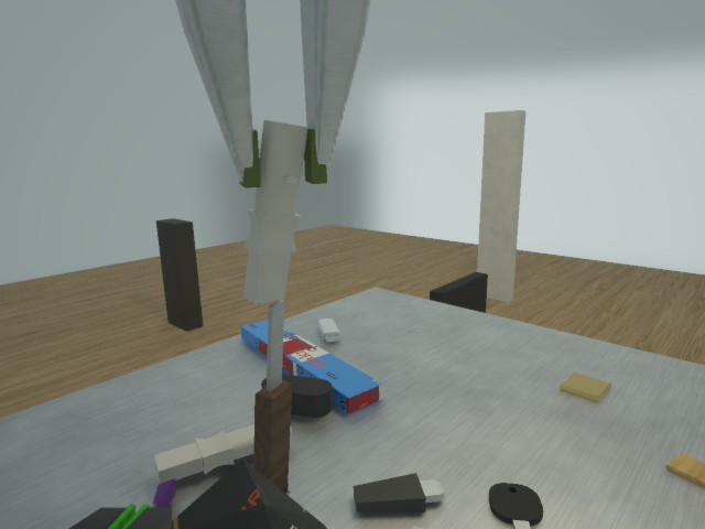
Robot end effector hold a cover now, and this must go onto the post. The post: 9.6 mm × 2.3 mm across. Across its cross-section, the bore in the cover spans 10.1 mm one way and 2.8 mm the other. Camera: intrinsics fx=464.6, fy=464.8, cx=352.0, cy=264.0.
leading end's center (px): [264, 298]
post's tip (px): [276, 302]
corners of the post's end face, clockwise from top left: [270, 304], [280, 299], [282, 299], [272, 305]
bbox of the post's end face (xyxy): [270, 299, 282, 305]
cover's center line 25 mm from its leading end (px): [270, 245]
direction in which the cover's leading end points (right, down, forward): [-0.17, 0.95, 0.27]
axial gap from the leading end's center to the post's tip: 2.4 mm
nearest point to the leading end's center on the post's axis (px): [276, 297]
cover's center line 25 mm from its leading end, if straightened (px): [265, 245]
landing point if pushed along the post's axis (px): [263, 303]
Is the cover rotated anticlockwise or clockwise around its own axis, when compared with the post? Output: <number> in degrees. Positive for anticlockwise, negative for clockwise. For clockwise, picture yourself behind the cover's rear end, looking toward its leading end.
-20
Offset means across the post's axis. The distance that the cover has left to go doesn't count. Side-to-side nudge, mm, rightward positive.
5.8 mm
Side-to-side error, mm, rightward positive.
-5.8 mm
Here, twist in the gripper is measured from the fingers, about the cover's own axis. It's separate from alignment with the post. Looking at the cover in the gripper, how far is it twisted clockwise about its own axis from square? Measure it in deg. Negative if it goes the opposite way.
-22
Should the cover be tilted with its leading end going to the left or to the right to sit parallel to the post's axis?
right
